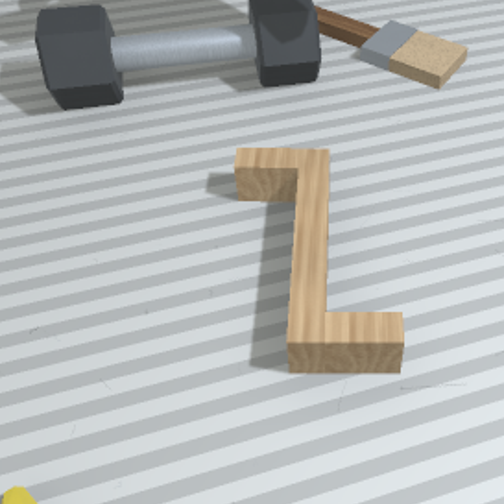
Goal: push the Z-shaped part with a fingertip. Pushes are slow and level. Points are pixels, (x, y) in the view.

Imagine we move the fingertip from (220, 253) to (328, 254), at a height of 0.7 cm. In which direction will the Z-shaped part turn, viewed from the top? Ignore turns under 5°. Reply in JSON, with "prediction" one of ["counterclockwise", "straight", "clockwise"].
{"prediction": "clockwise"}
